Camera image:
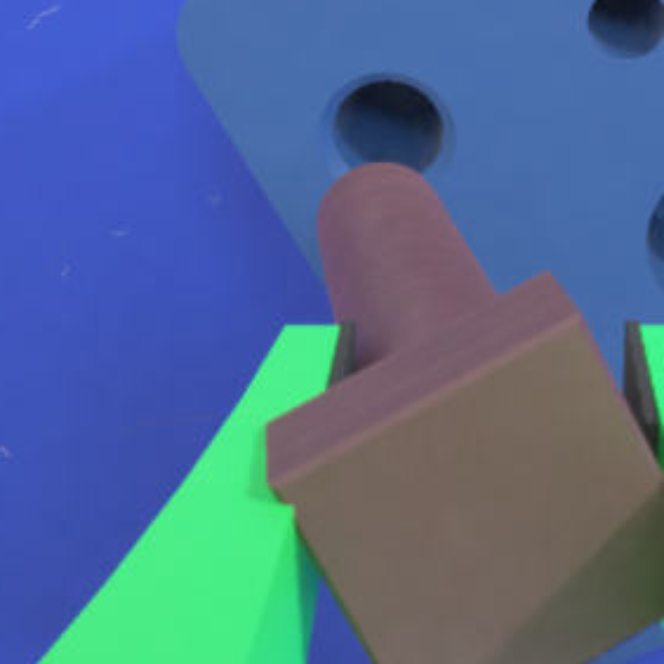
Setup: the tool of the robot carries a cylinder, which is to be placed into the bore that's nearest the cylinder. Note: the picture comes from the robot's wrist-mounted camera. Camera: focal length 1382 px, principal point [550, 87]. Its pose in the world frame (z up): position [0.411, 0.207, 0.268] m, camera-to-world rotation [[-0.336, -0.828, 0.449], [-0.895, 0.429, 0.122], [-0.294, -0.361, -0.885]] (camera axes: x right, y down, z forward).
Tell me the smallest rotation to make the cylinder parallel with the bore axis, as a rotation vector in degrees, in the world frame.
[-10, -5, -10]
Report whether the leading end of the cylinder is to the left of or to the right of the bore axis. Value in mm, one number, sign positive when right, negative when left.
+1
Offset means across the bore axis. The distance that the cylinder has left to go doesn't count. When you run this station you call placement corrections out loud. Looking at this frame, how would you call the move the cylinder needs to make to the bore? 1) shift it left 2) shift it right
1
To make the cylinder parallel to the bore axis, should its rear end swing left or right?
left
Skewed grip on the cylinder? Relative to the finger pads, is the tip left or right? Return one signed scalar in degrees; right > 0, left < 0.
-10.0
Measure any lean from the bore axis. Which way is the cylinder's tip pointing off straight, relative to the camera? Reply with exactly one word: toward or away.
away
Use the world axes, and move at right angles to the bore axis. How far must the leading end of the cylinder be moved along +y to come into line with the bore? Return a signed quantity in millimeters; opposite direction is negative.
+1
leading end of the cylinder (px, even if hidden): [379, 221]
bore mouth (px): [387, 137]
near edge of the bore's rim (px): [397, 86]
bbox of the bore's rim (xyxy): [331, 85, 442, 188]
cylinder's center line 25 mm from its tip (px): [401, 278]
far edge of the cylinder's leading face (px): [371, 271]
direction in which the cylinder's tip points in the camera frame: [-0.21, -0.15, 0.97]
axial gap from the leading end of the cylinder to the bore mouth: 28 mm
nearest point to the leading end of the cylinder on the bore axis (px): [369, 222]
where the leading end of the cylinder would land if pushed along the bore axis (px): [395, 136]
